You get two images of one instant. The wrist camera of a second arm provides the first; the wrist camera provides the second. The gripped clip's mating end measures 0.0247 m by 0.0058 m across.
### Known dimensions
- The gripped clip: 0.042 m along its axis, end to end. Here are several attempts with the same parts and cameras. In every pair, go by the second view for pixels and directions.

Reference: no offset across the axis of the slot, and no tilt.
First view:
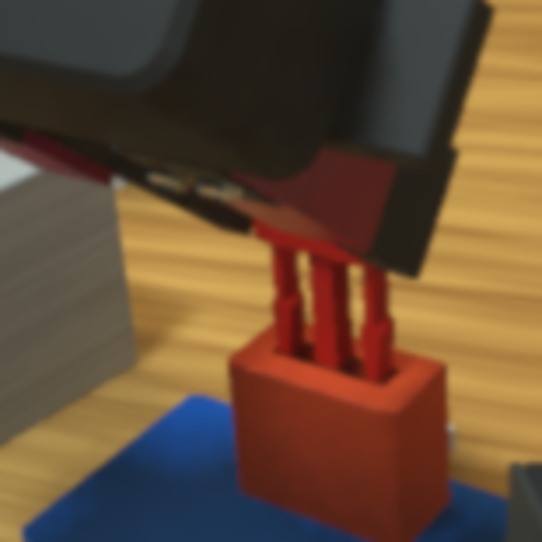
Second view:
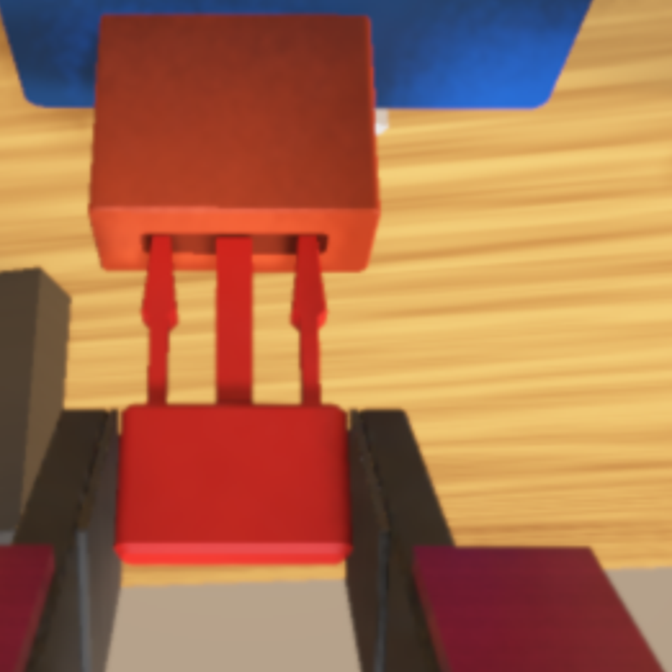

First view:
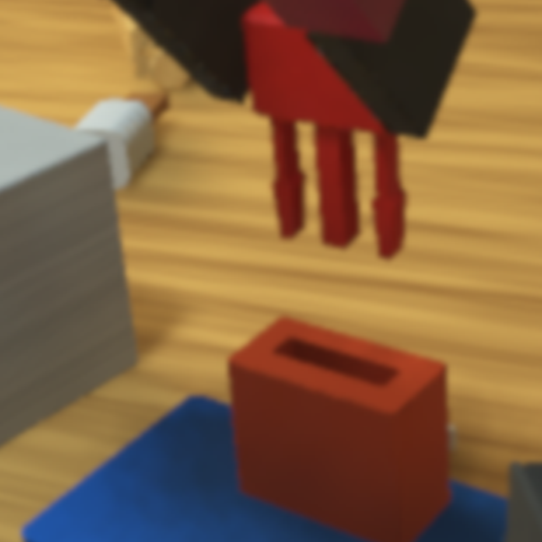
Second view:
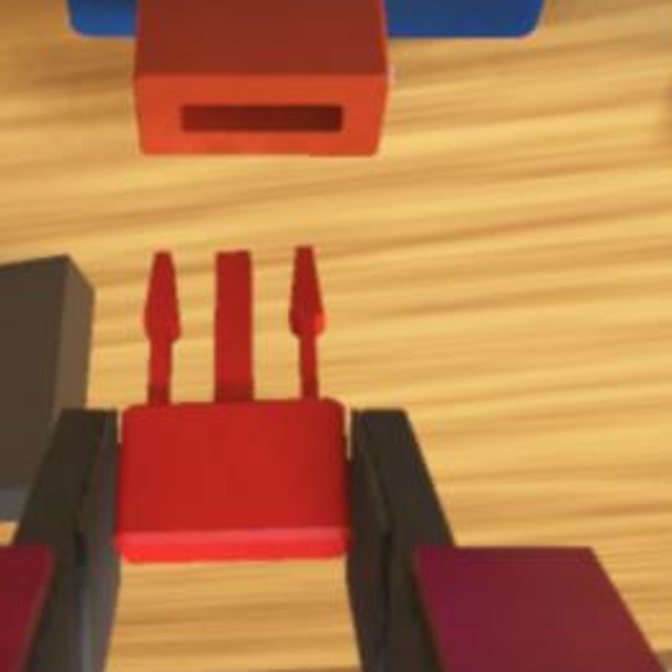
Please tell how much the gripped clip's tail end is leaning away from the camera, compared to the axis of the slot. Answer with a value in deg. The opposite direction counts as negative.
-1
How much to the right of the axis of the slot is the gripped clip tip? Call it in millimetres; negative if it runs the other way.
-3.9
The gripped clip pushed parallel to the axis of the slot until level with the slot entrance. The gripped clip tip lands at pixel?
[235, 113]
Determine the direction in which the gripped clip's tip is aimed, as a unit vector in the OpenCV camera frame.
[0.00, -0.82, 0.57]

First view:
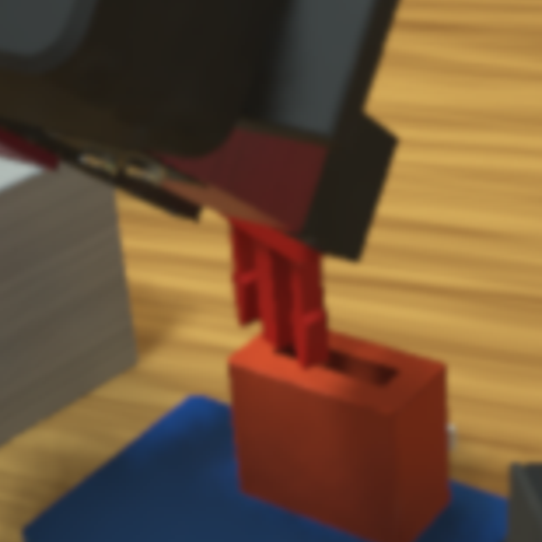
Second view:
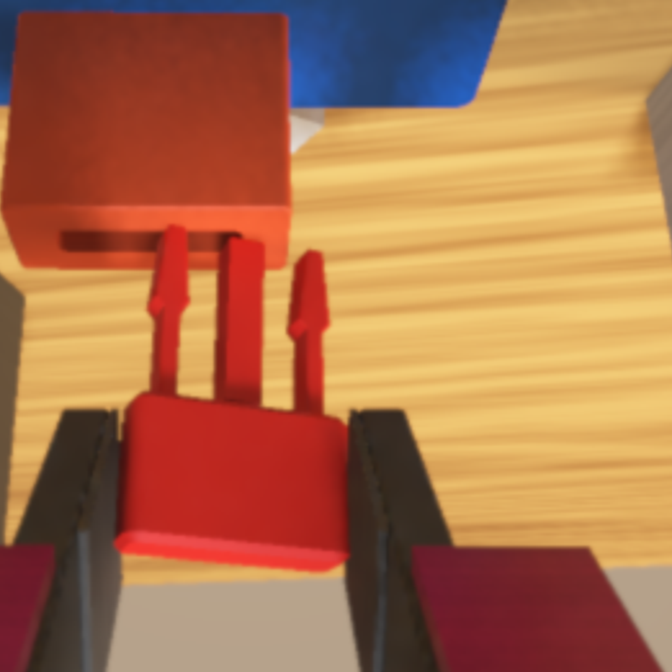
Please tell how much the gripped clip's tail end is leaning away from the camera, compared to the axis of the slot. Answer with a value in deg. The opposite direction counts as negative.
-1
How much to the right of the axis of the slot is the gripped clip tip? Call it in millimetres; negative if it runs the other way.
12.6
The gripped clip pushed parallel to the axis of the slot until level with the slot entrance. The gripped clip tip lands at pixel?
[241, 243]
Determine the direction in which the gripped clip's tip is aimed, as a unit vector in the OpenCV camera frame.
[0.02, -0.89, 0.46]
